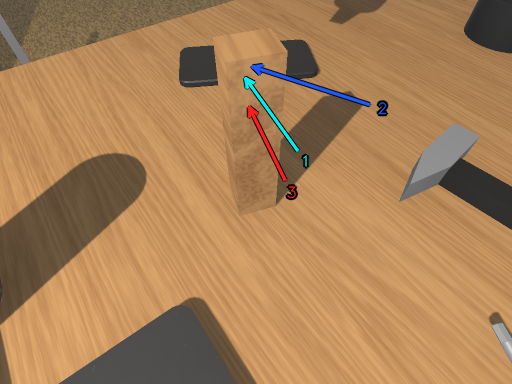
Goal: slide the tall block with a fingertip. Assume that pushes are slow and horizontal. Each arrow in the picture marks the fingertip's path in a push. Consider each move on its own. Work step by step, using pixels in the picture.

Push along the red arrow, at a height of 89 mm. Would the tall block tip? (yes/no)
Center of mass: (251, 141)
Path: (284, 179) to (249, 107)
The push is 89 mm up, and the edge of the base is 12 mm past the center of mass.
Tipping takes table friction over about 0.1, and most tables have more.
Answer: yes

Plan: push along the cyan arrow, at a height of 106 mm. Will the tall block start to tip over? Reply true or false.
Center of mass: (251, 141)
Path: (297, 150) to (245, 78)
The push is 106 mm up, and the edge of the base is 12 mm past the center of mass.
Tipping takes table friction over about 0.1, and most tables have more.
Answer: true
